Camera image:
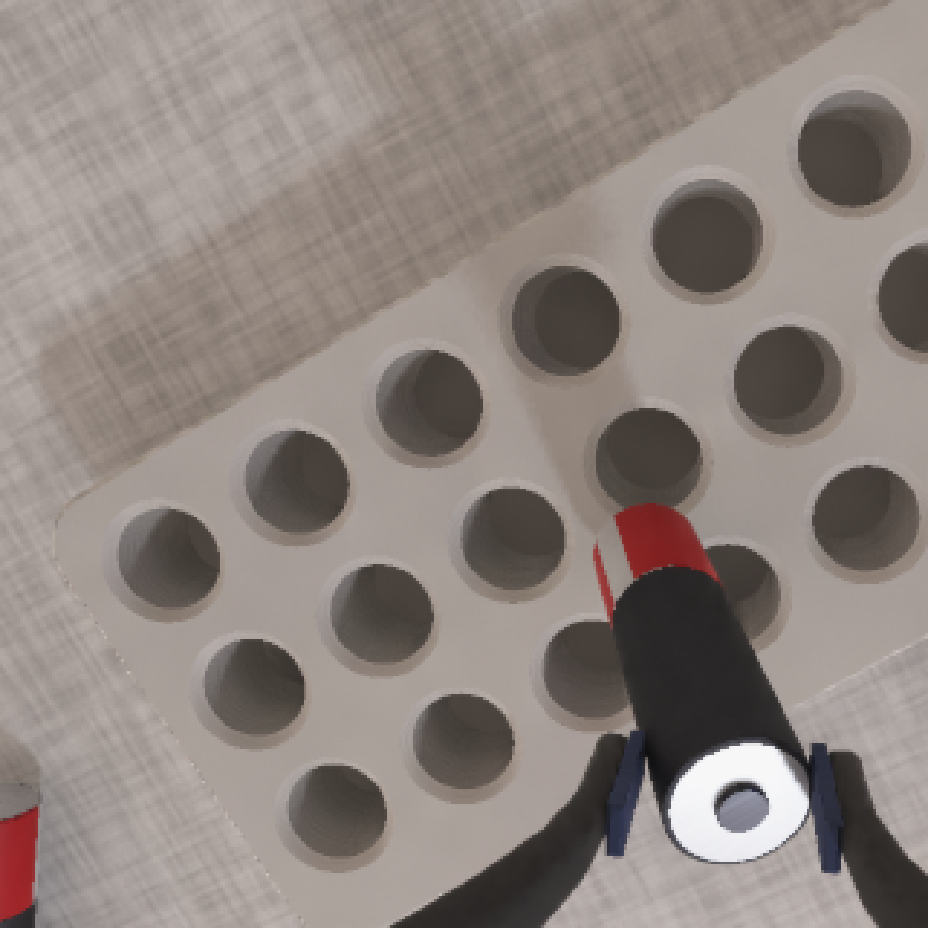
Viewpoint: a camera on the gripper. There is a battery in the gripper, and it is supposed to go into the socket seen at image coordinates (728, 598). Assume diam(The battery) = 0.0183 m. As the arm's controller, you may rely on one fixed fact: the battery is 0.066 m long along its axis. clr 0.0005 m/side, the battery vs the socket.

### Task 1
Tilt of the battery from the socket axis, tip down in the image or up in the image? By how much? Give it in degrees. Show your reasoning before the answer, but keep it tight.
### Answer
Tip at (645, 551)
50 mm back along its center line: (711, 725)
If it were straight, that would be at (628, 644)
The difference has a component of 86.9 px down in the image
At about 7.62 px/mm, that's 86.9 / 7.62 = 11.4 mm
Its back end leans asin(11.4 / 50) = 13° that way, so its tip points up in the image
Answer: 13 deg up
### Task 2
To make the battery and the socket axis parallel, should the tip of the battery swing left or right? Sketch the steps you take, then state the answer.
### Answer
Tip at (645, 551)
50 mm back along its center line: (711, 725)
If it were straight, that would be at (628, 644)
The difference has a component of 82.6 px right
At about 7.98 px/mm, that's 82.6 / 7.98 = 10.4 mm
Its back end leans asin(10.4 / 50) = 12° that way, so its tip points left
Answer: right
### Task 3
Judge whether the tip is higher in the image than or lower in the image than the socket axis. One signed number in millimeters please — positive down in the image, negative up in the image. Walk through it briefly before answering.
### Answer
Tip at (645, 551), socket at (728, 598)
Gap along the axis ≈ 8.5 mm
Pushed straight in, it lands at (647, 540)
Its miss has a component of 57.6 px up in the image
Scale that way ≈ 5.39 px/mm
Offset = 57.6 / 5.39 = 10.7 mm
Answer: -10.7
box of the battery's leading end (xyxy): [593, 502, 697, 598]
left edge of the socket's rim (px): (674, 598)
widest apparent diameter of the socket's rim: 106 px
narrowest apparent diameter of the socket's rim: 102 px
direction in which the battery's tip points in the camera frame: [-0.18, -0.38, 0.91]
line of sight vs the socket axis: 16 deg
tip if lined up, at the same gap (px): (729, 612)
